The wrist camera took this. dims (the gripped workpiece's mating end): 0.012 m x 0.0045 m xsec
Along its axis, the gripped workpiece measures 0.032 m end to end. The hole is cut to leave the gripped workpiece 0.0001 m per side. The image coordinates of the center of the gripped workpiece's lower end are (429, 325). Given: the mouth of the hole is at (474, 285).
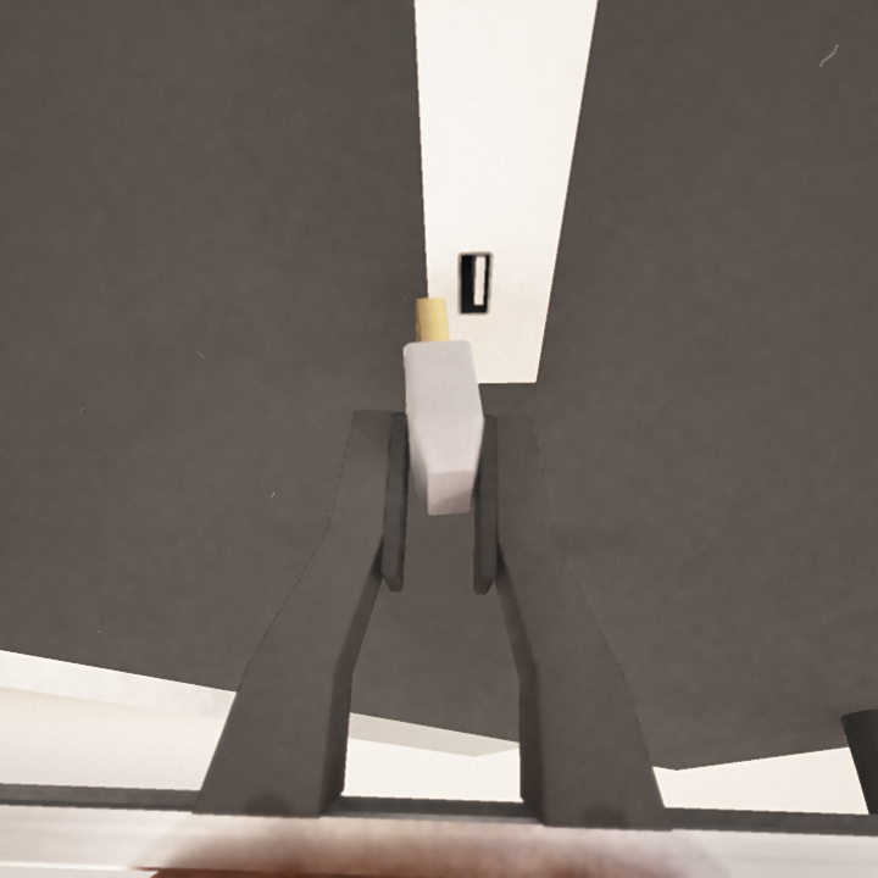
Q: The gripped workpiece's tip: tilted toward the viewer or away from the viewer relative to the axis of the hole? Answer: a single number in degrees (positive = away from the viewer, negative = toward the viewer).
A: -2

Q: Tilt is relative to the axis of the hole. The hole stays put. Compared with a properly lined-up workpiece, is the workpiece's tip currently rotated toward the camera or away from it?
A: The tip is rotated 2° toward the camera.

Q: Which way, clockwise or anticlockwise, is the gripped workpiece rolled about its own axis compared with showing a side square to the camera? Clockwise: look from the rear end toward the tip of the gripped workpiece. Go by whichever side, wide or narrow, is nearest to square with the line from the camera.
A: clockwise

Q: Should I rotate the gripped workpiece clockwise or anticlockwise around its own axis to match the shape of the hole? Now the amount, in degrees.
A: anticlockwise, 2 degrees

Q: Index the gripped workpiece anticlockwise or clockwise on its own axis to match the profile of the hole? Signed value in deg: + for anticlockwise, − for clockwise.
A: 2

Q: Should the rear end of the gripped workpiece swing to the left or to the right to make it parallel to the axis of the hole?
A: left

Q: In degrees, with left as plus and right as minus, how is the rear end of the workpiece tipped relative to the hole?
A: -5°

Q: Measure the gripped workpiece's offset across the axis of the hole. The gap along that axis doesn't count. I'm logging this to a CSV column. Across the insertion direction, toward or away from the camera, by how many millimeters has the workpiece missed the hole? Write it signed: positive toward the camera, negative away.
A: -2

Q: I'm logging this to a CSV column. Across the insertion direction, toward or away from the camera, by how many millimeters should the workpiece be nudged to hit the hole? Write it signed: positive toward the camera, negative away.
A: 2
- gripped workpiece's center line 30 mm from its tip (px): (448, 482)
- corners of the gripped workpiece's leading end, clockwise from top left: (415, 297), (444, 296), (443, 350), (416, 351)
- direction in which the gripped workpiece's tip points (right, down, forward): [-0.09, -0.81, 0.58]
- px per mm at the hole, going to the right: 6.0
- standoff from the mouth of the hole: 0.007 m
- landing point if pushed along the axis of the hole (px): (429, 298)
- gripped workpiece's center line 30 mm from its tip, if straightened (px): (430, 480)
